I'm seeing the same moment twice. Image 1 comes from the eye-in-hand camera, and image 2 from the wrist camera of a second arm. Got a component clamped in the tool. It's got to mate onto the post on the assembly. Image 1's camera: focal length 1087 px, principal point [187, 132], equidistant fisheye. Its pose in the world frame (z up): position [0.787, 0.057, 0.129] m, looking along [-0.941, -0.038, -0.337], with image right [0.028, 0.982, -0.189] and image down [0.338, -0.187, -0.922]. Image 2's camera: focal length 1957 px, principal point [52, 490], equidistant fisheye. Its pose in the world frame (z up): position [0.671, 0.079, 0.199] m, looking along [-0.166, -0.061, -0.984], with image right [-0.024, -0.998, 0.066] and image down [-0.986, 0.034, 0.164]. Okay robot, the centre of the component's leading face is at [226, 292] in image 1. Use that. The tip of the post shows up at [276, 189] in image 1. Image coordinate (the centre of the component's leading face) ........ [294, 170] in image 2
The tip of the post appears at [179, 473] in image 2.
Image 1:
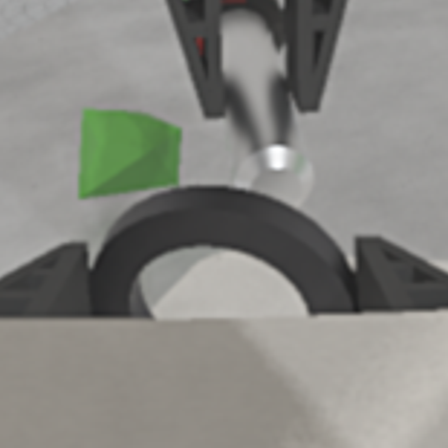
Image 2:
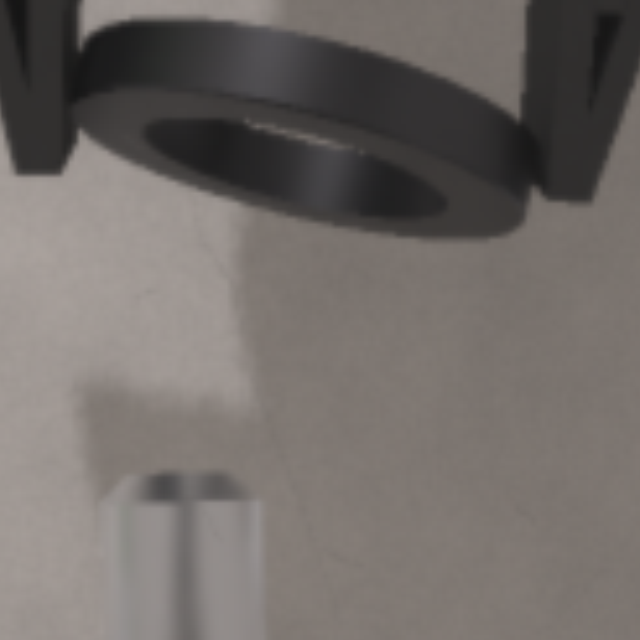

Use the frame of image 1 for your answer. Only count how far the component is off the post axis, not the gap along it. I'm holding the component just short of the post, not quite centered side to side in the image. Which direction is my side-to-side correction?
Rightward.
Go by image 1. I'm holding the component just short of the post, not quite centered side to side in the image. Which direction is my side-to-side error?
Leftward.
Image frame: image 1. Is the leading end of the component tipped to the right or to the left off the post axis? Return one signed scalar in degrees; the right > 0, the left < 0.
16.5
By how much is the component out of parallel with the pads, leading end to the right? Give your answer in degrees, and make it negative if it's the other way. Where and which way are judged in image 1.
11.4
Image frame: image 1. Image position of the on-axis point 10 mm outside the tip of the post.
[285, 231]
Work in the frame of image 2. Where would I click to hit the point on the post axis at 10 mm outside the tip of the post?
[174, 328]
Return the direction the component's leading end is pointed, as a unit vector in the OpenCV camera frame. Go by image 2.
[-0.25, 0.97, -0.03]
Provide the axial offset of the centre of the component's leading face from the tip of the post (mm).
20.8 mm
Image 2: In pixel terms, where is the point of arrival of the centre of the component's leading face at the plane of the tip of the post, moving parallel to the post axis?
[307, 469]
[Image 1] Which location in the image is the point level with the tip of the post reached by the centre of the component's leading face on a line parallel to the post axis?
[212, 198]
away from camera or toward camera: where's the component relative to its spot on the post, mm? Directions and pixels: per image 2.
away from camera, 0.9 mm
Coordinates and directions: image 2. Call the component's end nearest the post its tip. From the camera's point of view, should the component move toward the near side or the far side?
Toward the near side.
